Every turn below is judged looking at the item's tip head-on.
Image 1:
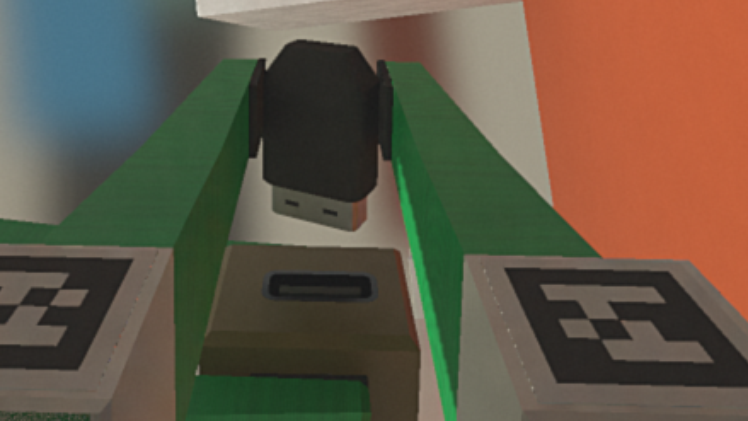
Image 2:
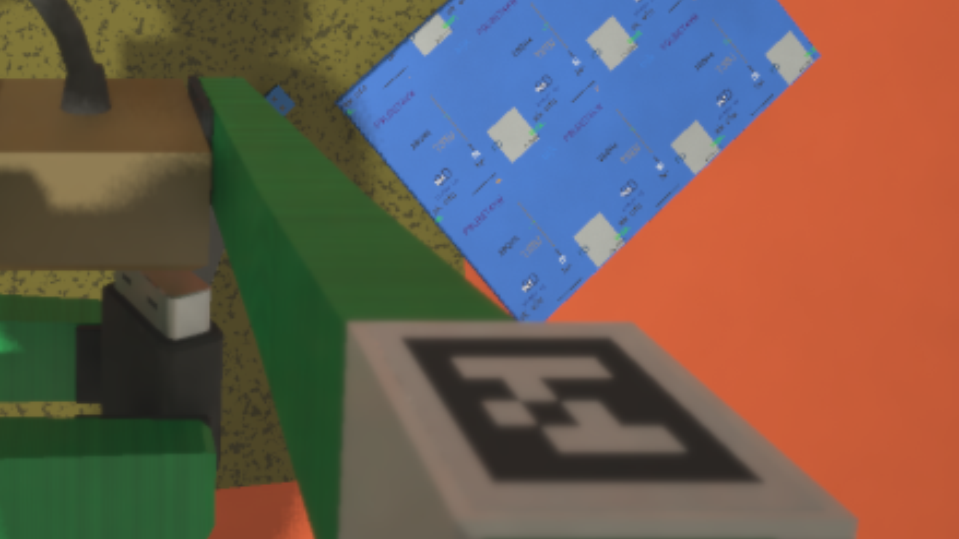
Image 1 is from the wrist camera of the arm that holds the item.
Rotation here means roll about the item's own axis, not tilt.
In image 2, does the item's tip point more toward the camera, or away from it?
toward
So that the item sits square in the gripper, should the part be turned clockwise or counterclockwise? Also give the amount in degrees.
clockwise, 25°
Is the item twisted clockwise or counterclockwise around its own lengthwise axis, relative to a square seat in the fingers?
counterclockwise
